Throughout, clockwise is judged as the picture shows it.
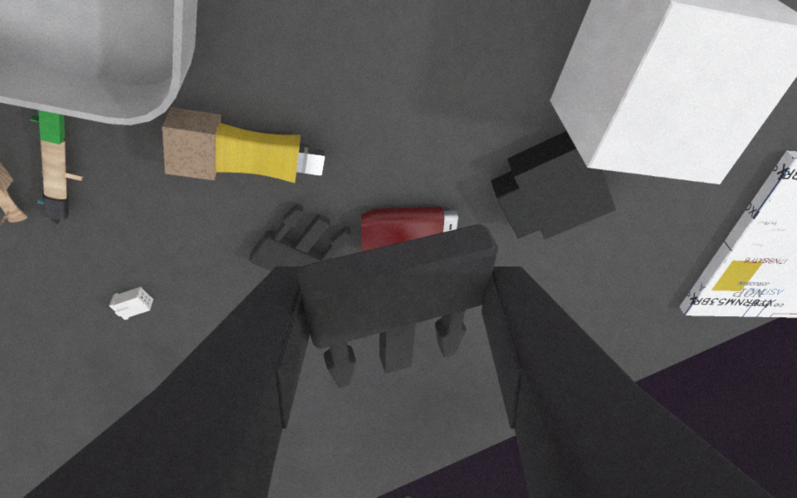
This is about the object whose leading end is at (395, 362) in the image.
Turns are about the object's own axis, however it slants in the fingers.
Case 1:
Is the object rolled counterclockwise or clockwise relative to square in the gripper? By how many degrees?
Counterclockwise, 18 degrees
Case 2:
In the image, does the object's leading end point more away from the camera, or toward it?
Away
